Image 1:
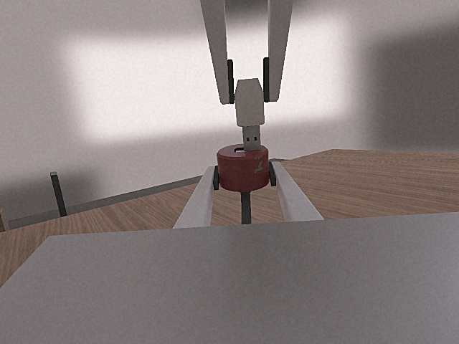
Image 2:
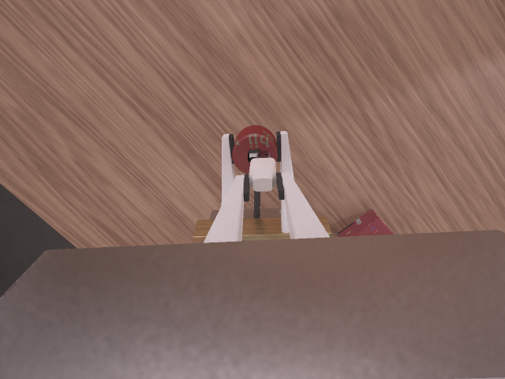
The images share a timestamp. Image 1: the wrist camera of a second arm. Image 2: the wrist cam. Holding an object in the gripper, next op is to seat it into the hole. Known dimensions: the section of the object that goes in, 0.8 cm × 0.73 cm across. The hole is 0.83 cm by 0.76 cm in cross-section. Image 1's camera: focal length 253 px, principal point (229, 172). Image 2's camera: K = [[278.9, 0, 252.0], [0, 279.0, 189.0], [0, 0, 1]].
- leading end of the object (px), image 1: (252, 148)
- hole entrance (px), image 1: (242, 149)
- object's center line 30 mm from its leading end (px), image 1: (247, 83)
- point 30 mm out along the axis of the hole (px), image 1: (238, 84)
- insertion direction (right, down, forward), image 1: [0.08, 0.93, 0.35]
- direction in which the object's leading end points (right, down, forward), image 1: [0.09, 0.93, 0.35]
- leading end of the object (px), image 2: (263, 156)
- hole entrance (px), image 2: (255, 155)
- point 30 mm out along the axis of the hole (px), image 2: (252, 181)
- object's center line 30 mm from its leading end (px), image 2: (262, 182)
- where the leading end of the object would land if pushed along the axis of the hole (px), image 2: (263, 156)
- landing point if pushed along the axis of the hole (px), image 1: (252, 149)

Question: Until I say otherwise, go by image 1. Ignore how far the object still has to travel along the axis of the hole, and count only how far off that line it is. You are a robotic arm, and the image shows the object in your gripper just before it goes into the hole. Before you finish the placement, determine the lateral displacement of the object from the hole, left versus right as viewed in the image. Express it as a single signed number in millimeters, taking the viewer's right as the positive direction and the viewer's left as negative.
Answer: +4.7 mm

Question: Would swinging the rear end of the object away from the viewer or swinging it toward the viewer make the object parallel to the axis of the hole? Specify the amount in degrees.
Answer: away, 0.2°

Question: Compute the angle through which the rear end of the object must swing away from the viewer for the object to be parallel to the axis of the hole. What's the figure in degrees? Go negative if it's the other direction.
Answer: 0.2

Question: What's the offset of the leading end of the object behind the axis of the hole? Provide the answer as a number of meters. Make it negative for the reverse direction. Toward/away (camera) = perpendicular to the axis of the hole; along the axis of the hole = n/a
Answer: -0.0007

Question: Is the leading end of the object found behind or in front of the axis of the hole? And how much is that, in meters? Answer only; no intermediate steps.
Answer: in front, 0.0007 m

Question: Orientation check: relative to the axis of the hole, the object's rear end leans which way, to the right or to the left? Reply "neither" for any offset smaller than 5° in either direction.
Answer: neither

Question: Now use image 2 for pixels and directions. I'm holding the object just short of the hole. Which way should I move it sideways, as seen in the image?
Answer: Left.

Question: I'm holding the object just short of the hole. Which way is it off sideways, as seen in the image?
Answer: Right.
